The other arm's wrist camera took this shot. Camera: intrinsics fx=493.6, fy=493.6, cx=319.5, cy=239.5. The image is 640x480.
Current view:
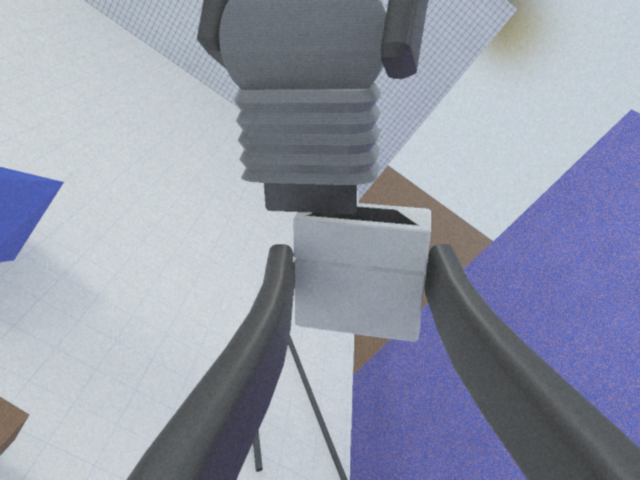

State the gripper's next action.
Swing the held piece's tail end 2 degrees to the right, pivoting on its tip. Move the held piece 13 mm to the right and 1 mm nearer to the camera. Then push it straight in.
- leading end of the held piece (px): (313, 208)
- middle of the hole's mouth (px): (363, 213)
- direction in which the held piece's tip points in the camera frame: [0.03, 0.92, 0.40]
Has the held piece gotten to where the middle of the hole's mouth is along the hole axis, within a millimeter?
yes
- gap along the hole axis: 1 mm
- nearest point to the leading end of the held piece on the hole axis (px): (363, 211)
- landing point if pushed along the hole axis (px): (313, 210)
